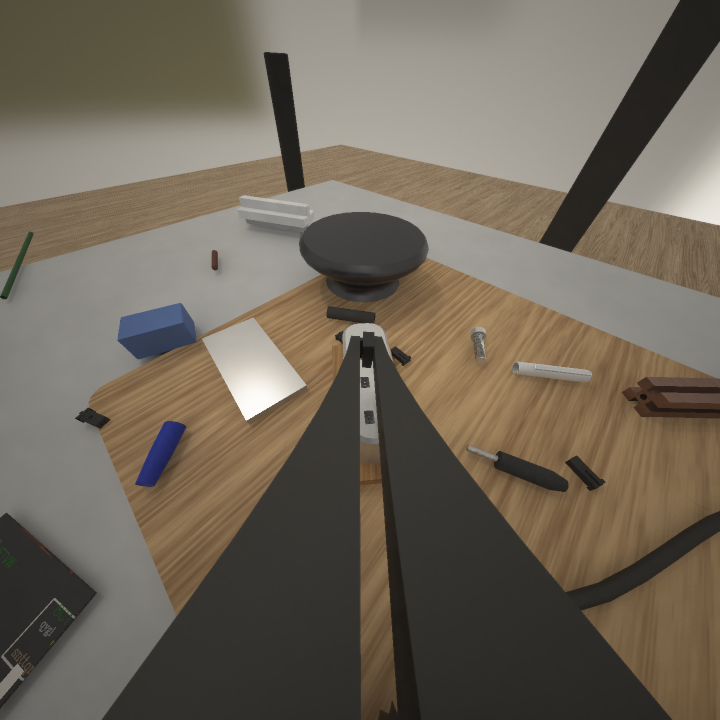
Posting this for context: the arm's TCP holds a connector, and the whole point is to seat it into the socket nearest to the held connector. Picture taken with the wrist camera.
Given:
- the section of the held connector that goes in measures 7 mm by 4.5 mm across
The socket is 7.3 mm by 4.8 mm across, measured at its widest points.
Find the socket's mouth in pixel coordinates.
(365, 382)
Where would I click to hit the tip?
(366, 362)
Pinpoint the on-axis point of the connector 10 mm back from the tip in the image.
(367, 349)
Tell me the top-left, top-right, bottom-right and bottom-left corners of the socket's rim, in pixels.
(360, 377), (368, 376), (370, 387), (361, 388)
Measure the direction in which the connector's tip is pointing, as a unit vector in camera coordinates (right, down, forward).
[-0.03, 0.60, 0.80]
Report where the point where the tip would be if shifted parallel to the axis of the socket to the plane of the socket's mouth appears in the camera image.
(365, 385)
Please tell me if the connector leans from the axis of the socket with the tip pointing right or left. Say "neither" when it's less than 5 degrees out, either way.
neither
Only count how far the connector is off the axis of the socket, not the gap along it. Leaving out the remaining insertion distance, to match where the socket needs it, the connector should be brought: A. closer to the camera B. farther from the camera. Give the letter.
B
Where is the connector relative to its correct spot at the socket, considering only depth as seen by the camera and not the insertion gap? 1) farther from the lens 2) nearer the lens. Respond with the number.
2
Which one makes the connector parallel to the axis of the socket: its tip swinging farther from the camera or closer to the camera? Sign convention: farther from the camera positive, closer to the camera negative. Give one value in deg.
-3
